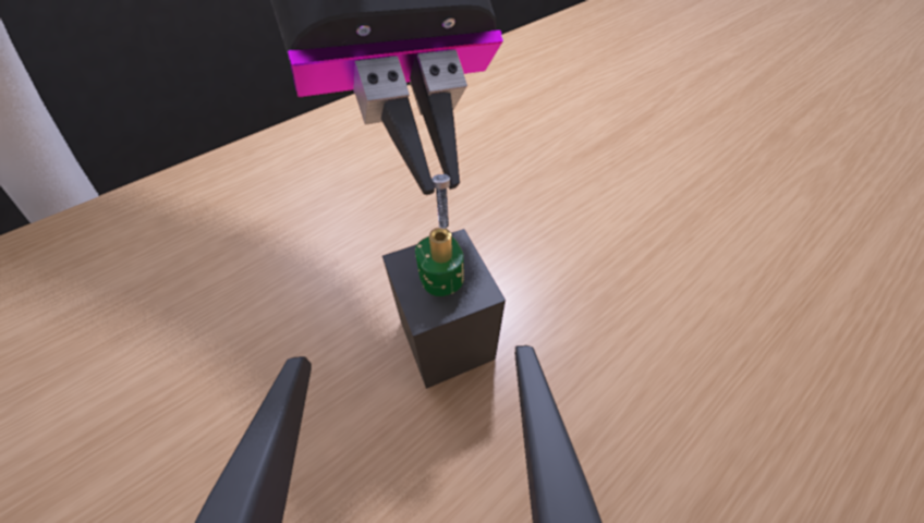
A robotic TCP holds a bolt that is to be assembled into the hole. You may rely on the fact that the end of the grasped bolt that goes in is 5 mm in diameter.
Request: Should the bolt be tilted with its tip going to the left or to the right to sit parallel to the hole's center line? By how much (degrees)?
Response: 0 degrees

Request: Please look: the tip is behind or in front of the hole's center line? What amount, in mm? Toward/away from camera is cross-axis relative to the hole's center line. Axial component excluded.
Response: in front, 0.9 mm

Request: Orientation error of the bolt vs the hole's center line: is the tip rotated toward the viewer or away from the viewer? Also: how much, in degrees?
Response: toward, 16 degrees

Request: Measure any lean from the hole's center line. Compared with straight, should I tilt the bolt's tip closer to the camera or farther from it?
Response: Farther from the camera.

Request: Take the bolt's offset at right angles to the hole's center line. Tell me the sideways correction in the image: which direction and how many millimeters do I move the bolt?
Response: Left, 2.1 mm

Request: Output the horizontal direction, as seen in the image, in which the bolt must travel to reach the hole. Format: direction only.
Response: left
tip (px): (443,225)
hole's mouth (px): (440,234)
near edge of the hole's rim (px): (440,239)
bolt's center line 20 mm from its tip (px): (441,185)
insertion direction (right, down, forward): [0.00, 0.59, 0.80]
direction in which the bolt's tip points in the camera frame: [0.03, 0.80, 0.61]
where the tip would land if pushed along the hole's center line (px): (444,236)
